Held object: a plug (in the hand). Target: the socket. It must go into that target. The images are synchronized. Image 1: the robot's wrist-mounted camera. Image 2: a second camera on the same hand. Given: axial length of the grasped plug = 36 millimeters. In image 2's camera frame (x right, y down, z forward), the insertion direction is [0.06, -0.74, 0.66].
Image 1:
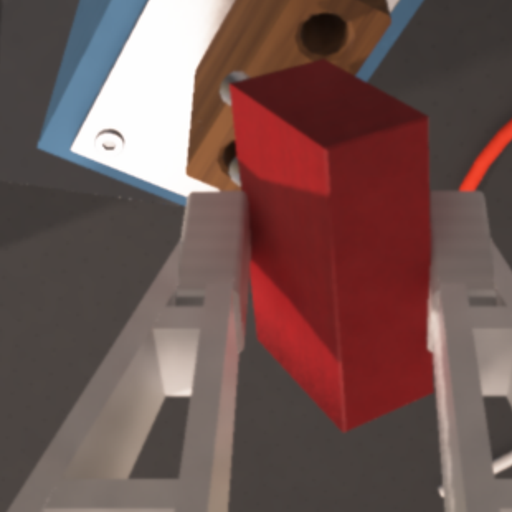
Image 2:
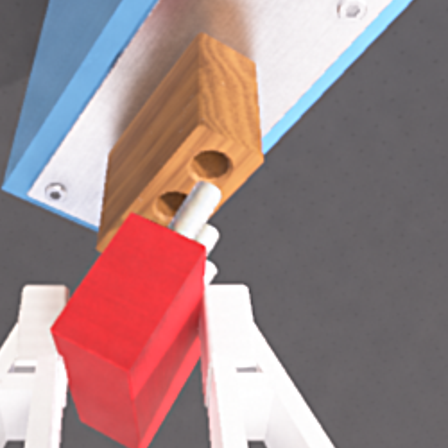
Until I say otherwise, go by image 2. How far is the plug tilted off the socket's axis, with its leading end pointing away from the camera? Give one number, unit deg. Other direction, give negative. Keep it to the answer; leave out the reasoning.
-11

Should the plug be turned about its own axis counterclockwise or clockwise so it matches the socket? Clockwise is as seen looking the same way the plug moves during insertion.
clockwise

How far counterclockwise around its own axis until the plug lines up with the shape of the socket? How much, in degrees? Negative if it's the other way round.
-31

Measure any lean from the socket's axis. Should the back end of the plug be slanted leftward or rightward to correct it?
It should be slanted rightward.

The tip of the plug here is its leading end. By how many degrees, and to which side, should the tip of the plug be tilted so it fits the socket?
27° to the left

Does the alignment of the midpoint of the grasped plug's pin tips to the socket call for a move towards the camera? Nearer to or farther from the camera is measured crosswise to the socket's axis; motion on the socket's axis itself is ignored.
no

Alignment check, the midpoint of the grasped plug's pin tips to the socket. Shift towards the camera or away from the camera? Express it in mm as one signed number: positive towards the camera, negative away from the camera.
-4.1

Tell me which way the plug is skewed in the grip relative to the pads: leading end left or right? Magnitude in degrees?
30 degrees right
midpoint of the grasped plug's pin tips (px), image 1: (244, 168)
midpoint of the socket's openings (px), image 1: (283, 100)
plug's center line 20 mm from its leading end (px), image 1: (315, 225)
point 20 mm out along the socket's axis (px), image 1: (287, 184)
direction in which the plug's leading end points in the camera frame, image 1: [-0.51, -0.35, 0.79]
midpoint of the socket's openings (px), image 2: (174, 207)
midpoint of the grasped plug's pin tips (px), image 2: (206, 231)
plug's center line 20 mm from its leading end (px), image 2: (150, 320)
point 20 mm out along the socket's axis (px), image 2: (171, 288)
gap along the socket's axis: 10.2 mm
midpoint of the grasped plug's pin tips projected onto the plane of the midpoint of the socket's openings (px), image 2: (206, 191)
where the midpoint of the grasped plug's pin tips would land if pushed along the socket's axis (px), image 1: (245, 126)

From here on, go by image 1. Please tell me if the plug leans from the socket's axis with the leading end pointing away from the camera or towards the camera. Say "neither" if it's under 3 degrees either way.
away

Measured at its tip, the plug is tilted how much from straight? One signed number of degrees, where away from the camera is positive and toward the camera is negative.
+13°
